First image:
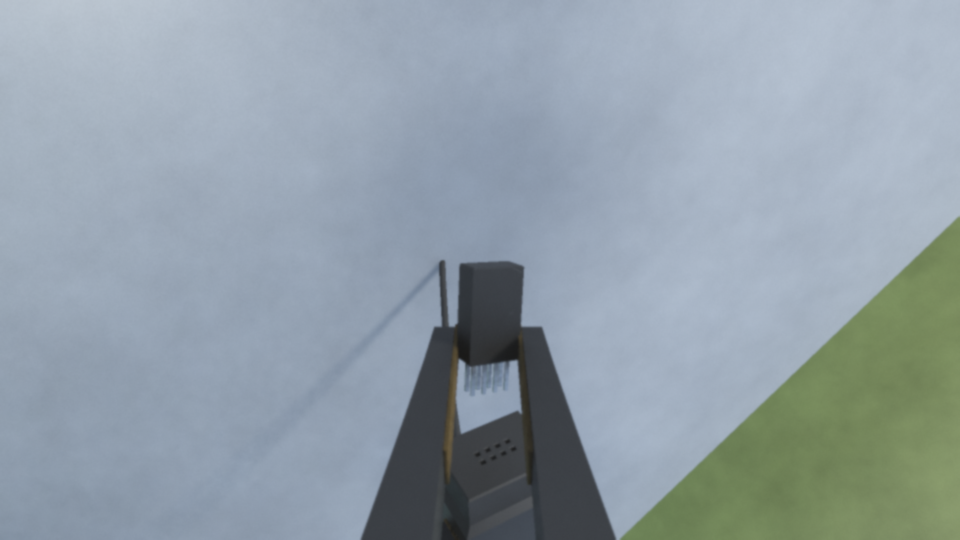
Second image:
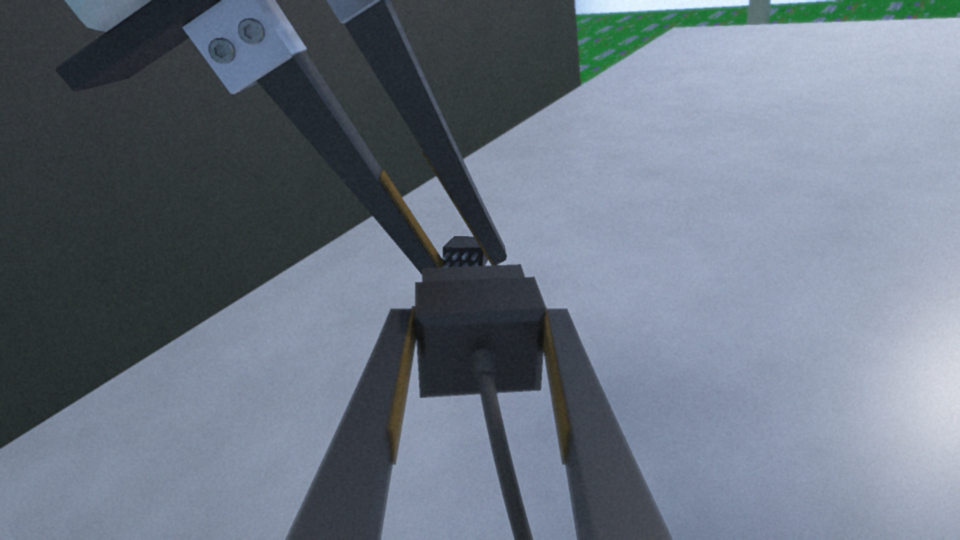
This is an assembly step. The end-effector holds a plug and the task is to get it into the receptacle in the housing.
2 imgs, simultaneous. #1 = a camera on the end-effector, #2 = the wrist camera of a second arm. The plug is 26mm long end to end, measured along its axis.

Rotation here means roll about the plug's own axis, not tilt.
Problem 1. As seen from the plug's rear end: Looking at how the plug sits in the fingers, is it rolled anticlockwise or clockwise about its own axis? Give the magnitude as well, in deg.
Anticlockwise, 28.5 degrees

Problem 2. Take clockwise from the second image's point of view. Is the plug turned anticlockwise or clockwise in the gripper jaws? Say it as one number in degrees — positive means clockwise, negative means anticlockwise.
+28.5

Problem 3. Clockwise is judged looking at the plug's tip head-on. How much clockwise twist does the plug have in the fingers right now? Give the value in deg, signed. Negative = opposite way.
+28.5
